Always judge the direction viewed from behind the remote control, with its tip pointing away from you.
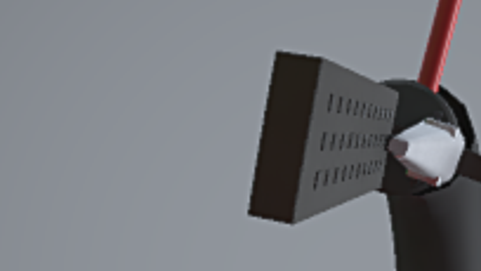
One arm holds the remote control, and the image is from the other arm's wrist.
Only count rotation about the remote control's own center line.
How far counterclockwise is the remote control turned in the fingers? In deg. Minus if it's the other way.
-8.5
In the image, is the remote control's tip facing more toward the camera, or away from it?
toward
